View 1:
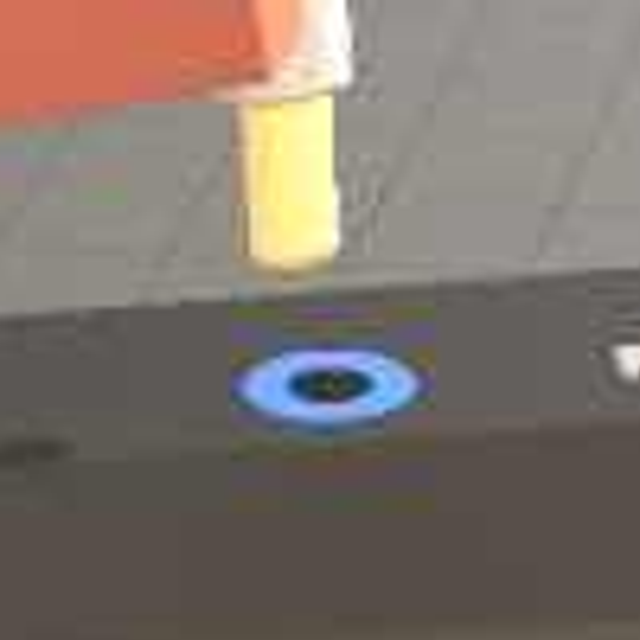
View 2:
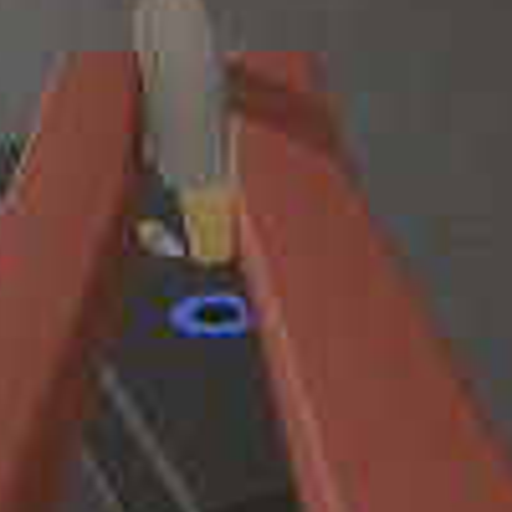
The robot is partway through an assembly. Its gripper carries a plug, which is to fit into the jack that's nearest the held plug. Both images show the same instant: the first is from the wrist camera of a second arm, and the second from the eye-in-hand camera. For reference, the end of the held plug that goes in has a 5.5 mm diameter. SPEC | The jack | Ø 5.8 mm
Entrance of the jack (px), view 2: [216, 313]
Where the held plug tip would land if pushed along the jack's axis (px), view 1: [293, 384]
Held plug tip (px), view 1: [295, 262]
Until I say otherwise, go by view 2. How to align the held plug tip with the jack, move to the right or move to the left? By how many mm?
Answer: Left, 0.1 mm
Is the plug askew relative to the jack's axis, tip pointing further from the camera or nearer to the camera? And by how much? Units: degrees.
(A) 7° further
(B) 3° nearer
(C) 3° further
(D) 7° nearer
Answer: A
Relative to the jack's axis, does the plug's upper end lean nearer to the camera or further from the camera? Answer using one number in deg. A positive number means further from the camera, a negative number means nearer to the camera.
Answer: -7
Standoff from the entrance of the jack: 8.2 mm
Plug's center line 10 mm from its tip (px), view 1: [283, 101]
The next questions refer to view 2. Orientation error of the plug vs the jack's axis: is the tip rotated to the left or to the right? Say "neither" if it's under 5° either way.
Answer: Right
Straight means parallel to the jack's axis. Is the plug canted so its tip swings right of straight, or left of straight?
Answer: Right
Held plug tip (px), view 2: [216, 256]
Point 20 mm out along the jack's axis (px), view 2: [213, 152]
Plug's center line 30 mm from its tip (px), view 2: [170, 17]
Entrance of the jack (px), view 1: [329, 385]
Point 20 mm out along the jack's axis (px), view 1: [336, 80]
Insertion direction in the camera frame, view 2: [0.02, 0.98, 0.20]
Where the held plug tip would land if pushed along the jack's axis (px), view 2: [217, 322]
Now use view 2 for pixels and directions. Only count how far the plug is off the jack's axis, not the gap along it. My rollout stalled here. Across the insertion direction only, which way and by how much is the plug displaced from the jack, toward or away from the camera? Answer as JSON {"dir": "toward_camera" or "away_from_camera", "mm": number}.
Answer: {"dir": "toward_camera", "mm": 2.3}
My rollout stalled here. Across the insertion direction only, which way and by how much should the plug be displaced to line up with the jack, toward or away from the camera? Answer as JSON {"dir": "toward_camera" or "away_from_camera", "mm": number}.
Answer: {"dir": "away_from_camera", "mm": 2.3}
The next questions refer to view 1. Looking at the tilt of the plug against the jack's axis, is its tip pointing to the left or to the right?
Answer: Right
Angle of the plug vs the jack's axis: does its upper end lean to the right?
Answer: No
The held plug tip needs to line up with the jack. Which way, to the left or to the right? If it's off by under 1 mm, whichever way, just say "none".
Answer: Right
